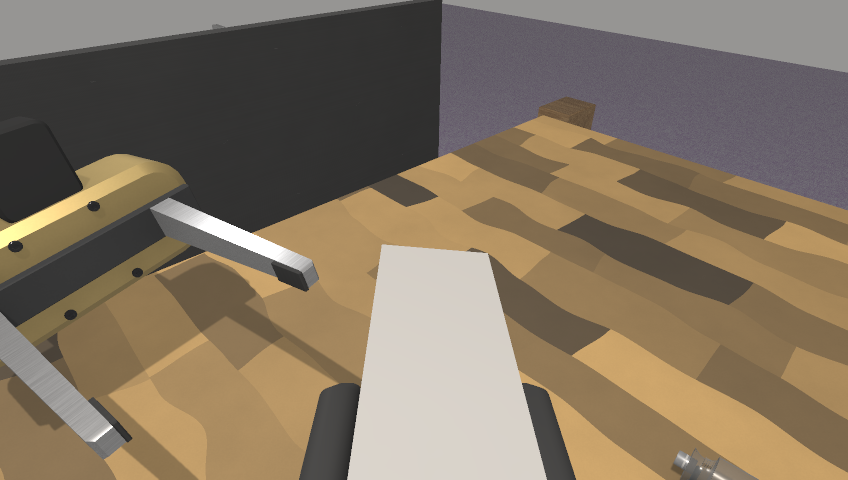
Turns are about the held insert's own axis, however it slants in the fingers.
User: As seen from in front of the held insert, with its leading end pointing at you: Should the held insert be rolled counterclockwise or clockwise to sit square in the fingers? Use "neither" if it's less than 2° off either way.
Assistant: Clockwise
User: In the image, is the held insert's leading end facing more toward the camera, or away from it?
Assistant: Away
